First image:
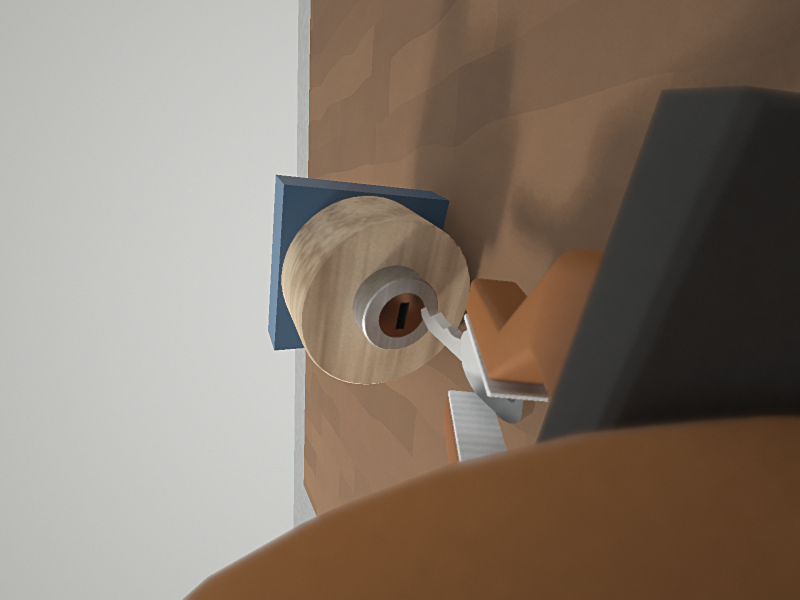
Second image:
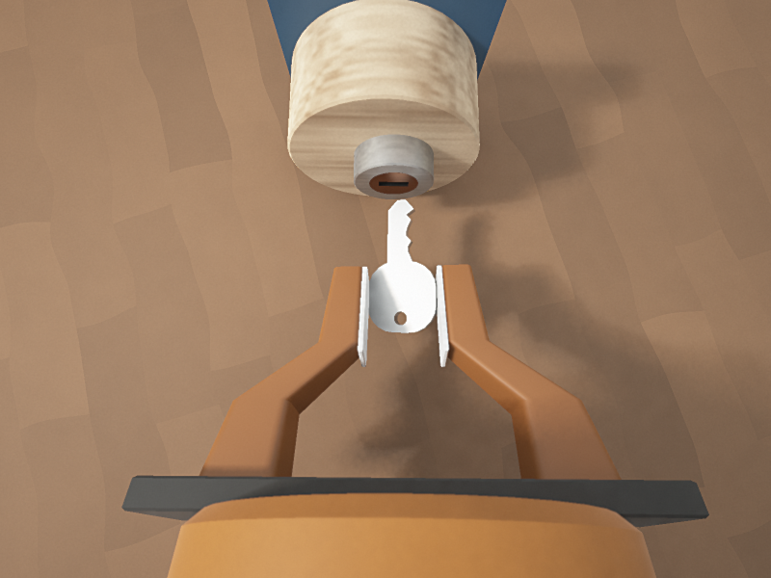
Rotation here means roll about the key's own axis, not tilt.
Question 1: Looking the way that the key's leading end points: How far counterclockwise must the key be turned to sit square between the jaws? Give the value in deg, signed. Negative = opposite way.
-16
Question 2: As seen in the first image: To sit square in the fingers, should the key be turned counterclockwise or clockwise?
Clockwise
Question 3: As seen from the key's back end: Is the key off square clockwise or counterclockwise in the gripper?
Counterclockwise
